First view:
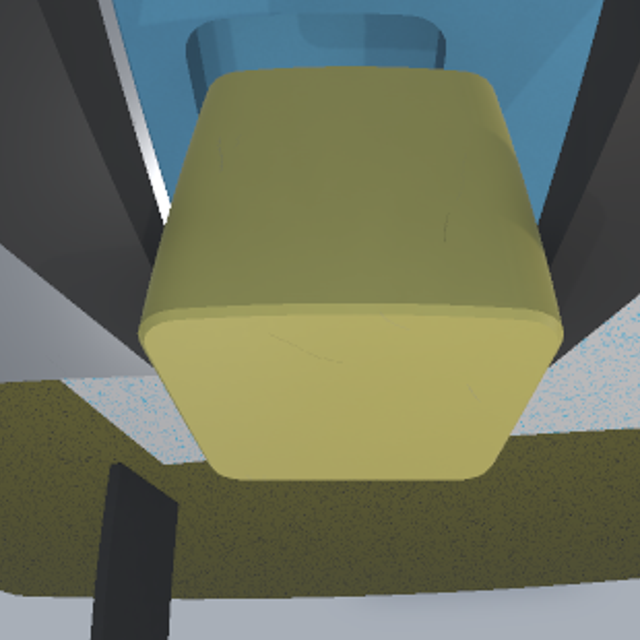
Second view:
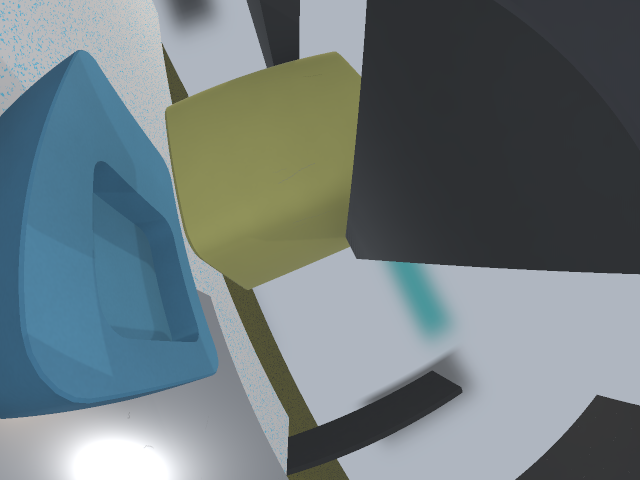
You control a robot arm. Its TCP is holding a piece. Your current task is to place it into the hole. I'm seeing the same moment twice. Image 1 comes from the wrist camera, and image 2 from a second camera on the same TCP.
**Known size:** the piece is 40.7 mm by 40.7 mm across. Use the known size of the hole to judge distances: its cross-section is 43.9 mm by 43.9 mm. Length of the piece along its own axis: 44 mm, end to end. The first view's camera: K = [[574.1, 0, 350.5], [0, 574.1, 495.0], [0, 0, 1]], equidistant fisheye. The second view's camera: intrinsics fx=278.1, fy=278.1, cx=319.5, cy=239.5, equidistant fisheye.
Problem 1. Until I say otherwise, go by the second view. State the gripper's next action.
Shift the piece 6 mm down in the image and 2 mm toward the camera. Then push it straight in.
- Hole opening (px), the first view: (316, 117)
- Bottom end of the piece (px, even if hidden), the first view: (351, 173)
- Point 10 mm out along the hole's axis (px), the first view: (314, 146)
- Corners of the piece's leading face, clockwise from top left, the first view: (207, 76), (494, 76), (456, 257), (245, 257)
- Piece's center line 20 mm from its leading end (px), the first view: (350, 261)
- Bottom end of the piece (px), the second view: (204, 205)
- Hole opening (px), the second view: (147, 259)
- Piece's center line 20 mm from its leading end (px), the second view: (277, 175)
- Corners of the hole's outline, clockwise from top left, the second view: (95, 151), (170, 222), (203, 342), (105, 336)
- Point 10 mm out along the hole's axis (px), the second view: (178, 244)
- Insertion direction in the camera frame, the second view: [-0.91, 0.38, -0.14]
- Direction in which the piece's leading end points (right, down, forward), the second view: [-0.91, 0.38, -0.14]
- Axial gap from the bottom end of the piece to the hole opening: 20 mm
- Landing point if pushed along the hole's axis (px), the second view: (140, 236)
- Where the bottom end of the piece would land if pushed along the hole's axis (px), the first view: (351, 109)

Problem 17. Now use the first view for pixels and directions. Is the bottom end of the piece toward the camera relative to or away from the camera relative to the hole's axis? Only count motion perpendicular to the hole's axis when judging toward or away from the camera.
Toward

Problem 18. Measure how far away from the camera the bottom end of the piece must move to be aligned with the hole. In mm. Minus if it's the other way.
2

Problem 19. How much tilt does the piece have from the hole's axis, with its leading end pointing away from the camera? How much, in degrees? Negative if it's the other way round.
0

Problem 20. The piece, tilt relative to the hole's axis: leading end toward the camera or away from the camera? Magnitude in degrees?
0°
